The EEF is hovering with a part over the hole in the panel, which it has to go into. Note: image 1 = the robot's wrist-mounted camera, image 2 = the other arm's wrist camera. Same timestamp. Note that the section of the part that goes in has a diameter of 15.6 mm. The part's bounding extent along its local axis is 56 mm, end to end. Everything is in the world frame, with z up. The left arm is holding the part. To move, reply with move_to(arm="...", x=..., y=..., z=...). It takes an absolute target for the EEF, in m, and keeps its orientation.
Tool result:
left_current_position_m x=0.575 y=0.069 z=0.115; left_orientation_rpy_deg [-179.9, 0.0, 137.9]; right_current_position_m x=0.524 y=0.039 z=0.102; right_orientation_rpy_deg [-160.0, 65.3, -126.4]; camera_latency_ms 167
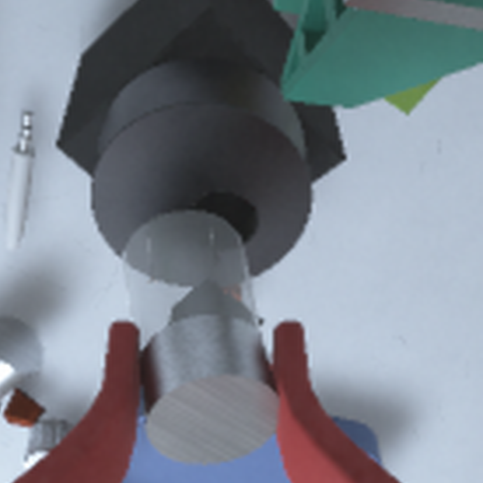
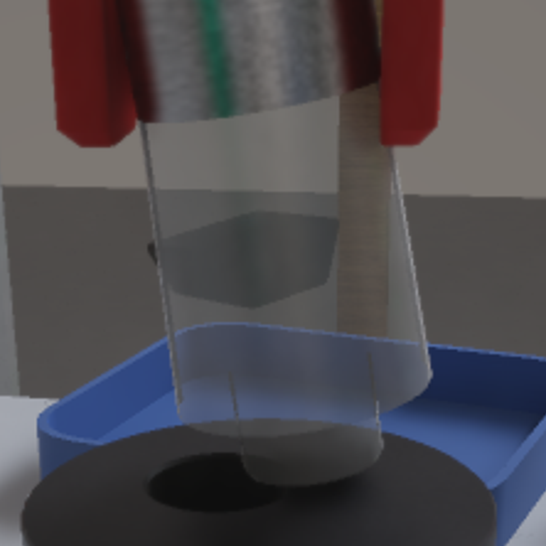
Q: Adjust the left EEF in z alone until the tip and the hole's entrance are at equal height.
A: move_to(arm="left", x=0.575, y=0.069, z=0.114)
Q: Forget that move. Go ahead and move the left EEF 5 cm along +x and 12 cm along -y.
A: move_to(arm="left", x=0.625, y=-0.051, z=0.115)
